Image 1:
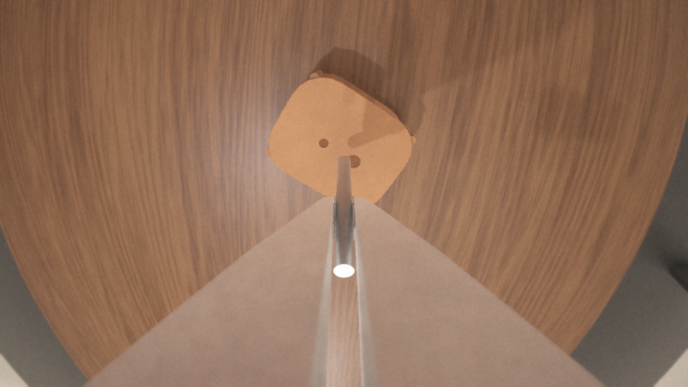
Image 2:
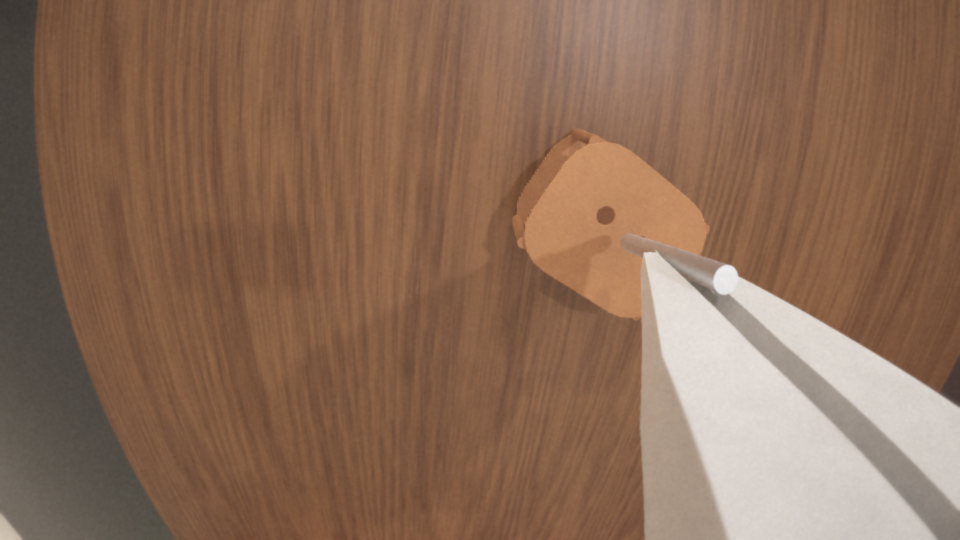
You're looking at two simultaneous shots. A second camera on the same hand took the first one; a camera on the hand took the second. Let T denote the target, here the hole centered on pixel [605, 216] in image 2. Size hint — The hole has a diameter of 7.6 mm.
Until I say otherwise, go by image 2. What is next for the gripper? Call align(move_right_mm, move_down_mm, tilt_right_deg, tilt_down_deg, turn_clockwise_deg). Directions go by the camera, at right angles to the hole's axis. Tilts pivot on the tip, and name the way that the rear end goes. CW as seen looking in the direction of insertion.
align(-5.3, -5.5, 0, 13, 0)
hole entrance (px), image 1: [353, 161]
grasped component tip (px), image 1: [343, 161]
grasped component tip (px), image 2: [628, 242]
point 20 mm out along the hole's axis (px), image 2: [620, 231]
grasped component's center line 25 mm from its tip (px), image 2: [654, 251]
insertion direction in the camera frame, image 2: [0.00, -0.39, 0.92]
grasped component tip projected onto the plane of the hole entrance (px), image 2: [616, 229]
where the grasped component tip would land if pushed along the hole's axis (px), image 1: [344, 151]
